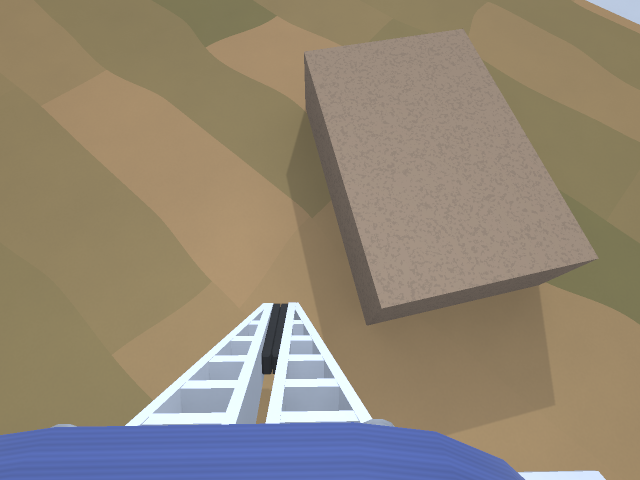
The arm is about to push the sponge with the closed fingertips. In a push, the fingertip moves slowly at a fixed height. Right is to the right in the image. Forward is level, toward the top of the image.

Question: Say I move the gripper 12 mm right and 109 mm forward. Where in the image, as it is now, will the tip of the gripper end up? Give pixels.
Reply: (320, 65)

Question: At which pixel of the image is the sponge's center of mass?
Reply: (418, 165)

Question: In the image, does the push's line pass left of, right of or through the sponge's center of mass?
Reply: Left of it

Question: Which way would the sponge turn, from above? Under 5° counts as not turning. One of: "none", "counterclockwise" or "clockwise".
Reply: clockwise

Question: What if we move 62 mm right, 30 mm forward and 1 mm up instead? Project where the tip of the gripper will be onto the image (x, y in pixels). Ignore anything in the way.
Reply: (460, 224)
